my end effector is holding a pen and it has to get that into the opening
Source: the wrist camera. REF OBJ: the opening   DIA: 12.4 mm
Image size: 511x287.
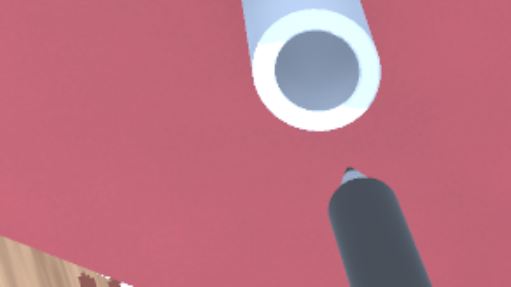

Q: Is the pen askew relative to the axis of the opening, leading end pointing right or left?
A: left

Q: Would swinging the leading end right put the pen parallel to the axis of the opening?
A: yes

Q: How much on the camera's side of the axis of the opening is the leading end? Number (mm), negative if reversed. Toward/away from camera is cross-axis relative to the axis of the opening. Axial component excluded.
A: -9

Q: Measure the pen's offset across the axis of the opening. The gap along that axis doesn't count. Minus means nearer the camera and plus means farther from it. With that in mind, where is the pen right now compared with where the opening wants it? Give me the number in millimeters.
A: +9 mm

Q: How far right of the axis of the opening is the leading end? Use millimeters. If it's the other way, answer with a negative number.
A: 1

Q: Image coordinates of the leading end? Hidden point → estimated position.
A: x=349, y=170

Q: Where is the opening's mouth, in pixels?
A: x=317, y=72

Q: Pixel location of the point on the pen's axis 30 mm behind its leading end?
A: x=382, y=262

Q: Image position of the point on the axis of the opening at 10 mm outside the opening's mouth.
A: x=323, y=98

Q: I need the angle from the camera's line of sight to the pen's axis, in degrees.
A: 24 degrees

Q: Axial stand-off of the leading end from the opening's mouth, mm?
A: 15 mm

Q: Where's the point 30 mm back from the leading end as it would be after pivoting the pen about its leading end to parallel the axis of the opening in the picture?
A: x=374, y=267

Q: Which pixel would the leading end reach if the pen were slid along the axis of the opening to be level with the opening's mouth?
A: x=339, y=128

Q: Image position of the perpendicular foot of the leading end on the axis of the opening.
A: x=327, y=111
